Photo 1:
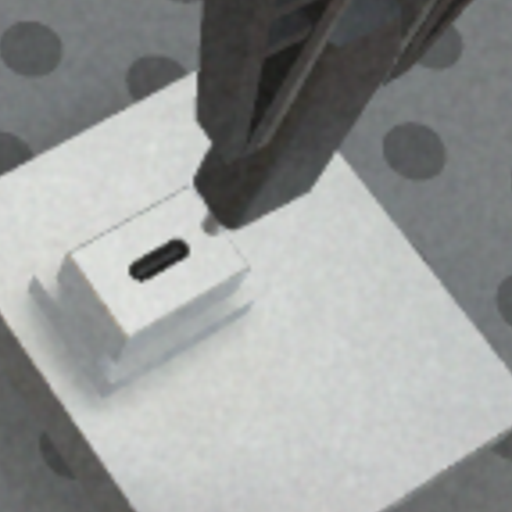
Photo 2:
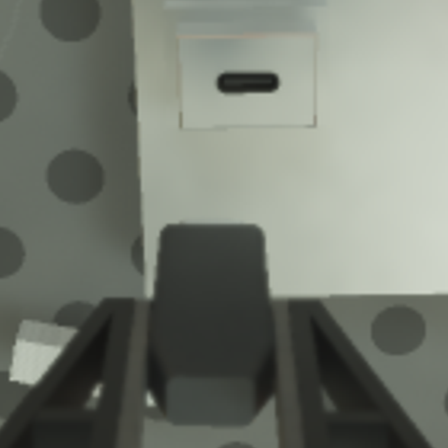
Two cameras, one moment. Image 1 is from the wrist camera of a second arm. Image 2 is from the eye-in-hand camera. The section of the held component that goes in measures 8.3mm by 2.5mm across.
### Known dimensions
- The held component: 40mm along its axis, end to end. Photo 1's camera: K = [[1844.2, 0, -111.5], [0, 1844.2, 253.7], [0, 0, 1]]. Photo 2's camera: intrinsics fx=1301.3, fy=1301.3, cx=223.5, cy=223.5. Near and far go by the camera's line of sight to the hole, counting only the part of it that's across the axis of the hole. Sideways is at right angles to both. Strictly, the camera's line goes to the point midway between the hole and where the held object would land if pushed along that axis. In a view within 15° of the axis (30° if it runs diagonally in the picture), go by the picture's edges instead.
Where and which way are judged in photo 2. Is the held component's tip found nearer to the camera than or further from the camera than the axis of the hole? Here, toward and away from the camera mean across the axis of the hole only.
Further
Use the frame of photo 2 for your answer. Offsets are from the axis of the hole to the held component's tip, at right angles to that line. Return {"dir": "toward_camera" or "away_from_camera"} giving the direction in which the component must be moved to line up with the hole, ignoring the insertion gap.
{"dir": "toward_camera"}
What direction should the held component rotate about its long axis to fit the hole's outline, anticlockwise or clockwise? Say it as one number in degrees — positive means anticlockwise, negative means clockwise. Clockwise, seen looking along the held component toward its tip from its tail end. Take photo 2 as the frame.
2
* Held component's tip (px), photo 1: [234, 214]
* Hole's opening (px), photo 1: [159, 259]
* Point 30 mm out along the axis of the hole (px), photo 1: [217, 149]
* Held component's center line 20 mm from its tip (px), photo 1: [287, 123]
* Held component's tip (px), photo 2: [212, 229]
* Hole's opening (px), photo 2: [247, 82]
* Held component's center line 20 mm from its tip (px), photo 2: [211, 302]
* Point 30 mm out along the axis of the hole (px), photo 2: [250, 154]
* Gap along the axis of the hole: 33 mm
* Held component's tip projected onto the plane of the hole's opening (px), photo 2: [215, 139]
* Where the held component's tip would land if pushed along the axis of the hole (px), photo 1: [167, 329]
